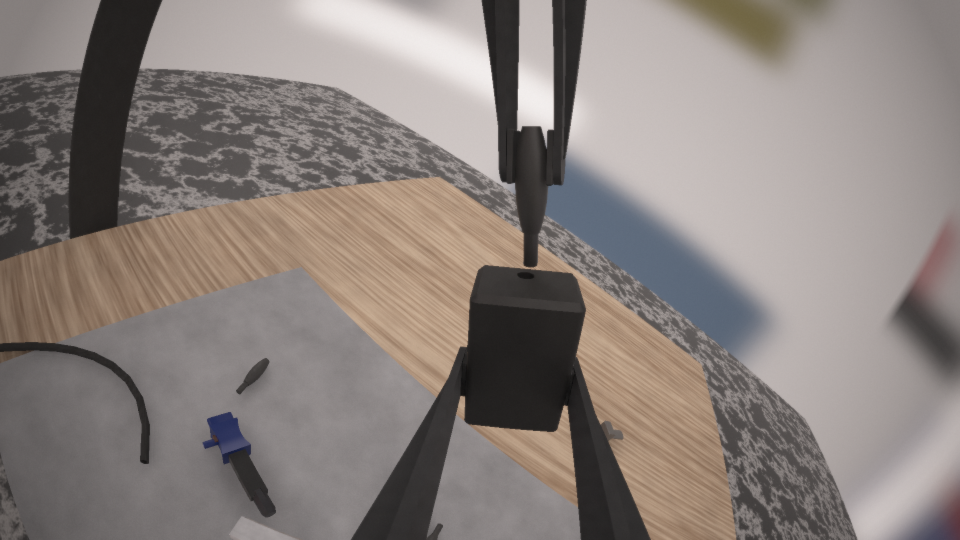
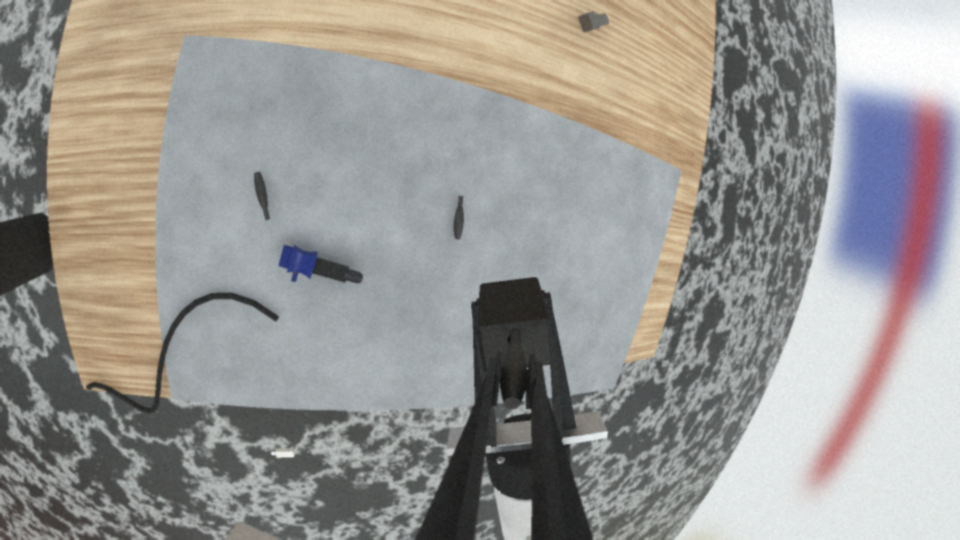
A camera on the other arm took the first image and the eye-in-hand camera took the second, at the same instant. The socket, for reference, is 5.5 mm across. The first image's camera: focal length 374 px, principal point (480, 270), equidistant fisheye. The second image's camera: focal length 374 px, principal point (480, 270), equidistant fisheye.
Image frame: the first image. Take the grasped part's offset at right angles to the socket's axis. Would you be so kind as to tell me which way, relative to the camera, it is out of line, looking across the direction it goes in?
Away from the camera
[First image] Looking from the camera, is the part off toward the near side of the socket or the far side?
Far side
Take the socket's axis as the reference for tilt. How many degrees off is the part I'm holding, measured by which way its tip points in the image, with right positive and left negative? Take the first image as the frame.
5°
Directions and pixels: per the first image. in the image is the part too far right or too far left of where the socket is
too far right
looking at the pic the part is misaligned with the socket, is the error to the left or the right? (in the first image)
to the right
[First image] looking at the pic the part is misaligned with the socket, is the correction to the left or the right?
to the left
